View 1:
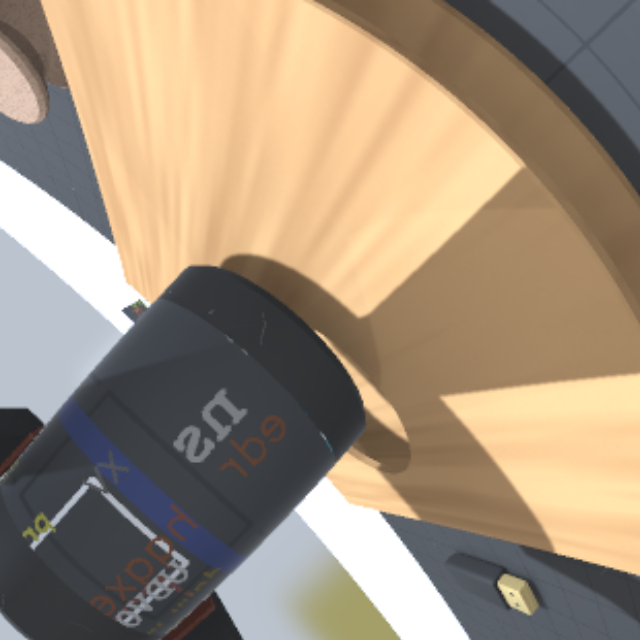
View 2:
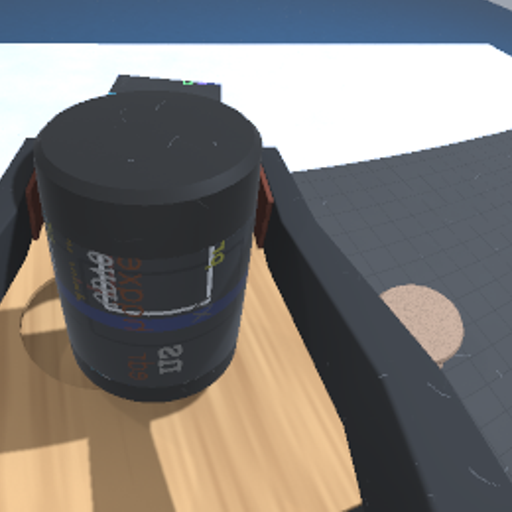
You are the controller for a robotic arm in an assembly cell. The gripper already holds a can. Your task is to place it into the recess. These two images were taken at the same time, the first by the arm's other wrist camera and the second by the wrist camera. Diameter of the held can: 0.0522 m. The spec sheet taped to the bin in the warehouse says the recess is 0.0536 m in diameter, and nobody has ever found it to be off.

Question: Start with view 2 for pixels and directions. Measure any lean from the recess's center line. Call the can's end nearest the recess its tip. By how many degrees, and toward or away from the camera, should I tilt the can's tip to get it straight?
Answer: 4 degrees, away from the camera.
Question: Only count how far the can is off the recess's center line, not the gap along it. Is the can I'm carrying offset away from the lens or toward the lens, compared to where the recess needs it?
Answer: It's offset toward the lens.
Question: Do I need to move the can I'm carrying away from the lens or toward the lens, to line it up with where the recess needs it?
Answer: I need to move it away from the lens.
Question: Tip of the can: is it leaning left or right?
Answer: Right.
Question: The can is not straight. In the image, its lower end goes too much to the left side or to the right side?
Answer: right
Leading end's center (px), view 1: (278, 345)
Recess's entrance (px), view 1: (325, 395)
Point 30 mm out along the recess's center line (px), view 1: (243, 481)
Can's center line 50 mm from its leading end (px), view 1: (127, 510)
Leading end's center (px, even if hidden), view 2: (154, 338)
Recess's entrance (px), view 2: (98, 322)
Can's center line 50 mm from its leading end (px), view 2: (150, 223)
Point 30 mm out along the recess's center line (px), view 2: (93, 267)
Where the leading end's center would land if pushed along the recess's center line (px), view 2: (153, 344)
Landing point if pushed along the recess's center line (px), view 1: (290, 333)
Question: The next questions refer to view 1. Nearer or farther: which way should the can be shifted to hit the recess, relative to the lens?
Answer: Farther
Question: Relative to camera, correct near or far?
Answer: Far
